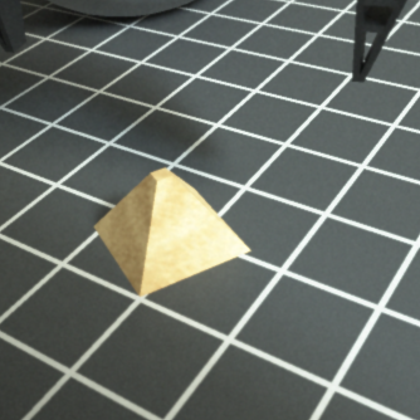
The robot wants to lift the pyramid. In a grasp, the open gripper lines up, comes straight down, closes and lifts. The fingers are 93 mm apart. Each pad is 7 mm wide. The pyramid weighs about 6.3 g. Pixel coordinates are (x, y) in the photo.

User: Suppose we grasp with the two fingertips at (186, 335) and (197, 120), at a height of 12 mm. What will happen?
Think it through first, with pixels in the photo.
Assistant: Way in: clear.
The fingers overlap it by 10 mm from their tips.
They meet a corner or a slope.
That's too steep for friction to hold.
Answer: It slips out of the fingers as they lift.
